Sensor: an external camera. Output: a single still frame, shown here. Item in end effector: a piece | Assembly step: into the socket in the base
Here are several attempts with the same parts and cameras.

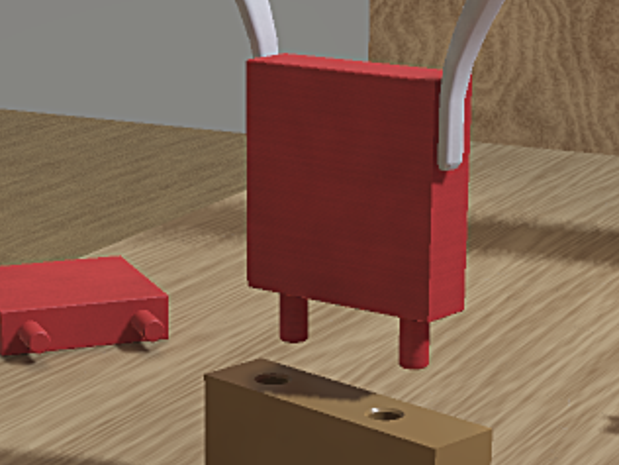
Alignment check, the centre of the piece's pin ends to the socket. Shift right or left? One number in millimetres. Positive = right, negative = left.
-6.9
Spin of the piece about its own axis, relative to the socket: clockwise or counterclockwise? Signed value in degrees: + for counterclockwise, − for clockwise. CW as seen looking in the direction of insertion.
6
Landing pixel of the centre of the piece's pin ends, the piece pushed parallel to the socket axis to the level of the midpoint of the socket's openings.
(351, 376)

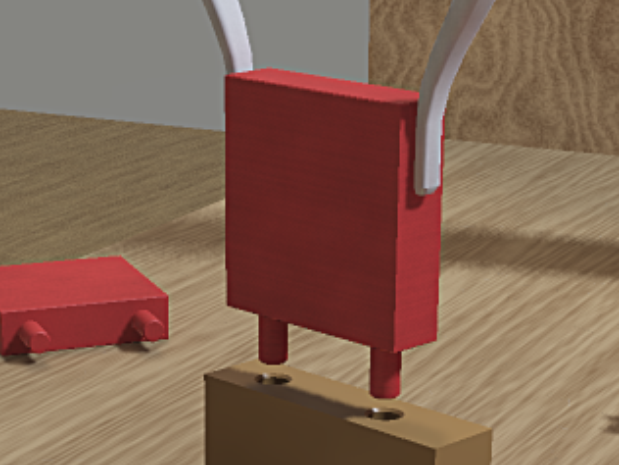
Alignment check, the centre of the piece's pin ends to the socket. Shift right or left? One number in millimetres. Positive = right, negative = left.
0.0
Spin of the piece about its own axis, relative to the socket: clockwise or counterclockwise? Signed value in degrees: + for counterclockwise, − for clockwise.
0
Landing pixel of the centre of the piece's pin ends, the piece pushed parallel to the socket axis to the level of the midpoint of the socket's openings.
(327, 396)

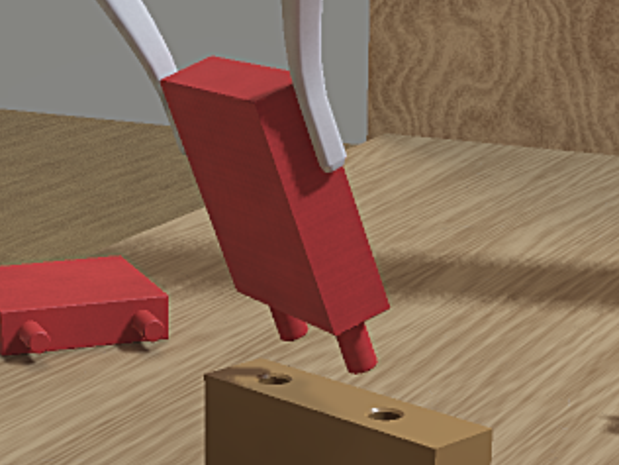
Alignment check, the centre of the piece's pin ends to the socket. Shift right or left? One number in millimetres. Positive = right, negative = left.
0.0
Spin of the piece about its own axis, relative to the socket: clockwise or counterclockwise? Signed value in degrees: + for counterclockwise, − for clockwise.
-19
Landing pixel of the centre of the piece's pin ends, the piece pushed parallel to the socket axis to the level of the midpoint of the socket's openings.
(327, 396)

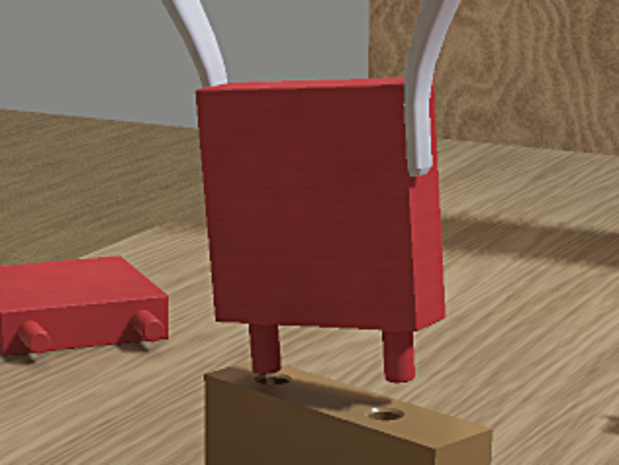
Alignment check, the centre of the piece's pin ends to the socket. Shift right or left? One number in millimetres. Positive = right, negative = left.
-1.3
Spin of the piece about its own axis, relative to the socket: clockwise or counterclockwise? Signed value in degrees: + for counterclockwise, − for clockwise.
14
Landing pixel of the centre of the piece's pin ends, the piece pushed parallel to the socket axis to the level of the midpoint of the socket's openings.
(332, 390)

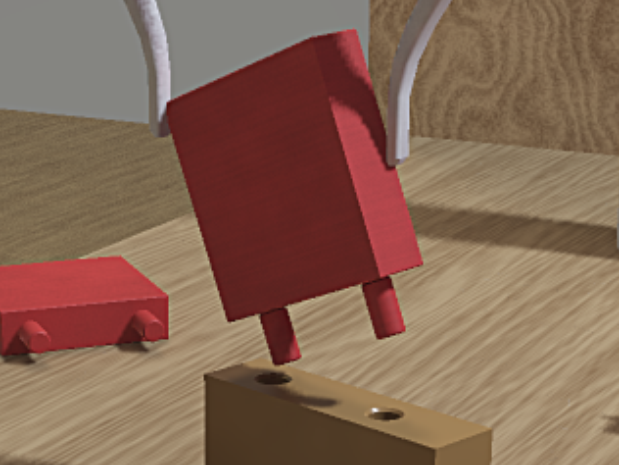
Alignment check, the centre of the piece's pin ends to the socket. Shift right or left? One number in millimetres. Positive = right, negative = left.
-2.9
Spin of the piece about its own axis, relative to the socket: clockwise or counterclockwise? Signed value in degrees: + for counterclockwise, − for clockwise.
0
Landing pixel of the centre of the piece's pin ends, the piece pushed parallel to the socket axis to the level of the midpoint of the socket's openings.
(337, 391)

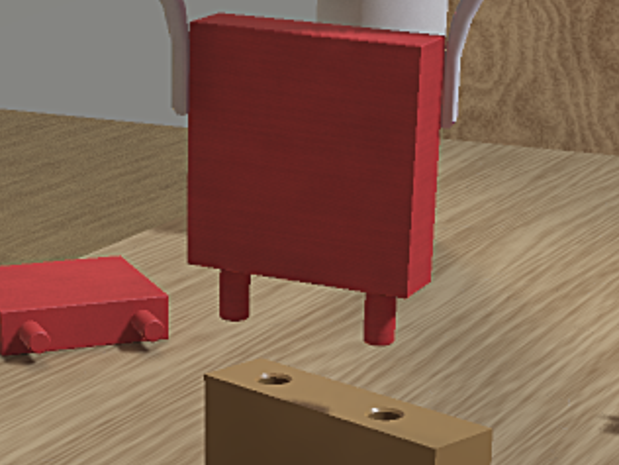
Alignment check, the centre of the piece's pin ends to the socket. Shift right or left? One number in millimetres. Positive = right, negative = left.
6.2
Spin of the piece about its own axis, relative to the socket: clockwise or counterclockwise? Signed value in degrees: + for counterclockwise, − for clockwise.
20
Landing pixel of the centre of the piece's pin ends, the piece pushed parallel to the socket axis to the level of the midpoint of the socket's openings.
(304, 403)

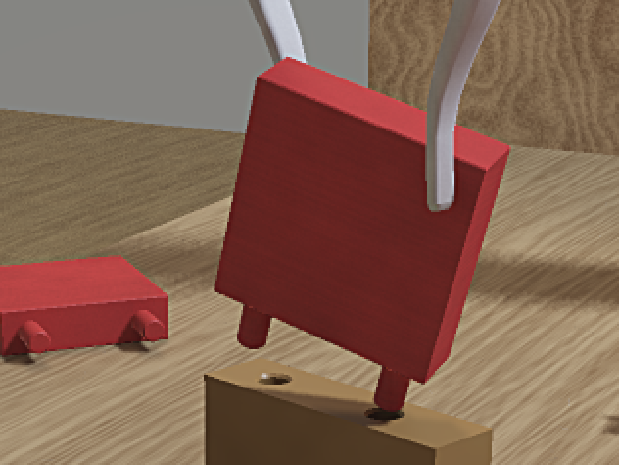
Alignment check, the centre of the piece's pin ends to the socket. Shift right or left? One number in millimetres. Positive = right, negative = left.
2.5
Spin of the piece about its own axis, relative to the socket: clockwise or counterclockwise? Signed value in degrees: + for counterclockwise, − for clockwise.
20
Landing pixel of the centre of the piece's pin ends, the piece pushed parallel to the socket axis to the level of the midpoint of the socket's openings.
(318, 398)

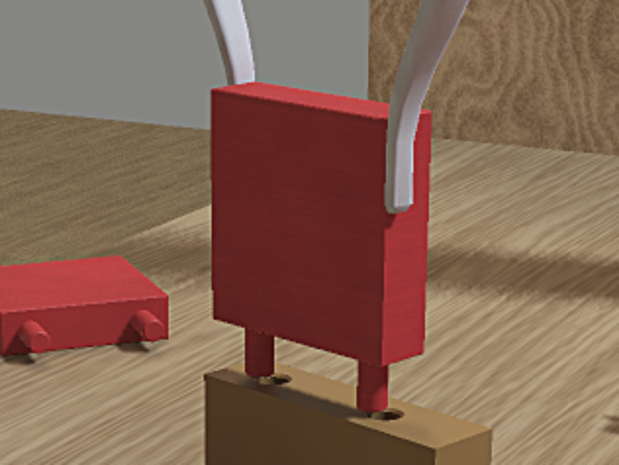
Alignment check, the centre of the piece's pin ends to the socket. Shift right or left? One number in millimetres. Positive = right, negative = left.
3.6
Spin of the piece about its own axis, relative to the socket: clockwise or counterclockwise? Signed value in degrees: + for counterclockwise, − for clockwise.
1
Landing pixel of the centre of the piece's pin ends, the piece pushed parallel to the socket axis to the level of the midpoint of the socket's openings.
(314, 396)
